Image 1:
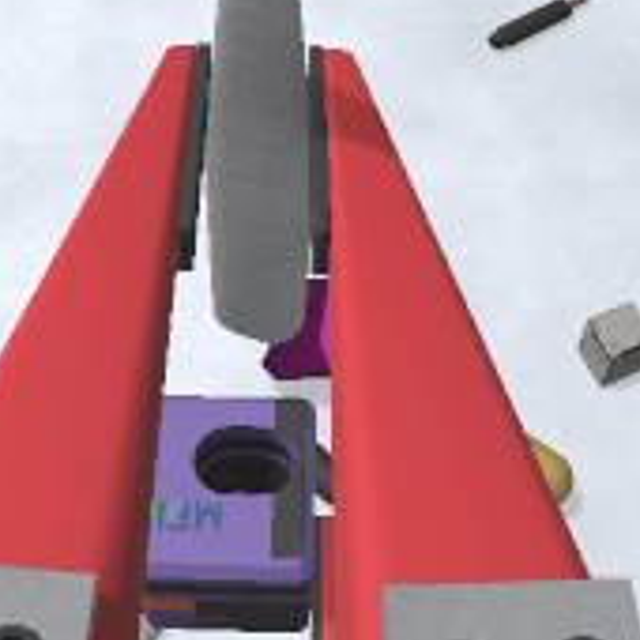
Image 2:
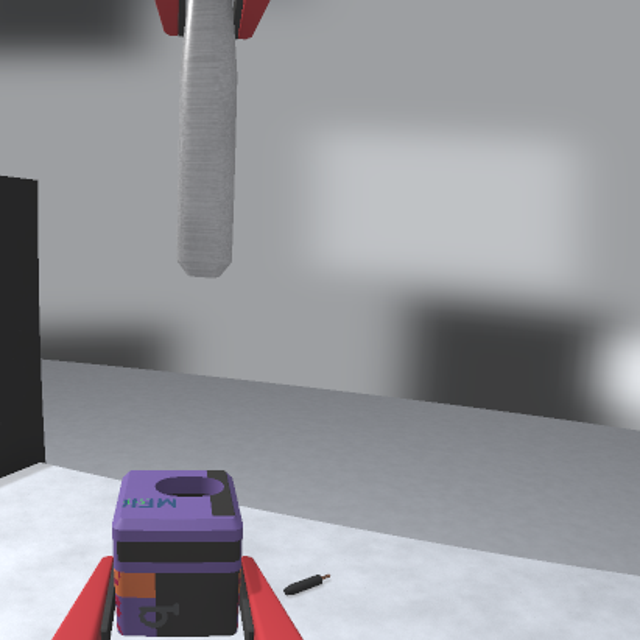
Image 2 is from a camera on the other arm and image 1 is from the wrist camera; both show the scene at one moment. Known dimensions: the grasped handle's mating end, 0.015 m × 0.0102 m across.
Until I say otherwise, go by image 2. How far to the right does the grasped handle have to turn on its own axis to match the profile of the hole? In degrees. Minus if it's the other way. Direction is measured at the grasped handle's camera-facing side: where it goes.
20
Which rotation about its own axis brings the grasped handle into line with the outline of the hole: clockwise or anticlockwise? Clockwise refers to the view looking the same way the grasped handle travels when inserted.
Anticlockwise
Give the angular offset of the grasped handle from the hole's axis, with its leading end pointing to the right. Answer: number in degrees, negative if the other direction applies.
-1
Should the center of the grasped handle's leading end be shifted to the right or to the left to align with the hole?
Left
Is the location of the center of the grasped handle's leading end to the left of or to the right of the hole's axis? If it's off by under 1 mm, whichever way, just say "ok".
Right
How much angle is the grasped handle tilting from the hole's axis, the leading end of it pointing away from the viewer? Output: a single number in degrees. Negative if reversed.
6
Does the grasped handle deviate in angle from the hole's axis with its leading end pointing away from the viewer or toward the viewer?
Away
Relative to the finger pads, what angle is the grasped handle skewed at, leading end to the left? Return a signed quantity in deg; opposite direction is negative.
-1
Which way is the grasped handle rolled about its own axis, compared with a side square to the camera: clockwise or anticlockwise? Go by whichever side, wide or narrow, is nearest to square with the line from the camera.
Clockwise
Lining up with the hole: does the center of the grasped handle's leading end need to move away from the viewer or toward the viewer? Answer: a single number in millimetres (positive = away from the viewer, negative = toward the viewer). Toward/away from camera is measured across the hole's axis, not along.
1.5
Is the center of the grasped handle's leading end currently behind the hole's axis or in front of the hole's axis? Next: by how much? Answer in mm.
In front, 1.5 mm
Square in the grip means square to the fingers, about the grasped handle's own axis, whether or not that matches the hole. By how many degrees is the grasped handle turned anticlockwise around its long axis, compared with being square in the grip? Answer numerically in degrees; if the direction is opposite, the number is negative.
-20
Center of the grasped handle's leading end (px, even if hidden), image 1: [258, 319]
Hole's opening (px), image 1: [244, 460]
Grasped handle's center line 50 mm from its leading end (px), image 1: [258, 175]
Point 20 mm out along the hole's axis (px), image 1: [242, 418]
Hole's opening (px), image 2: [189, 486]
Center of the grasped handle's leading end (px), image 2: [203, 275]
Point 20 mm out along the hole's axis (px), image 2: [189, 421]
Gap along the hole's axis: 61.1 mm
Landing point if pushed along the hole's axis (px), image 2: [201, 488]
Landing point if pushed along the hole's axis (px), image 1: [262, 468]
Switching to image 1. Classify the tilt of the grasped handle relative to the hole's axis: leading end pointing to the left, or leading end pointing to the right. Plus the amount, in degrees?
Left, 1°
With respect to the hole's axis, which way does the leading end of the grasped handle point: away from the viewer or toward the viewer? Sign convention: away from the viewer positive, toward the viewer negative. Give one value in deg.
6
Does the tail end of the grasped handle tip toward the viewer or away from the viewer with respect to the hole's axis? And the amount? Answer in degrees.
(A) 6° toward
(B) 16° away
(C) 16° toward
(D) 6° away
A
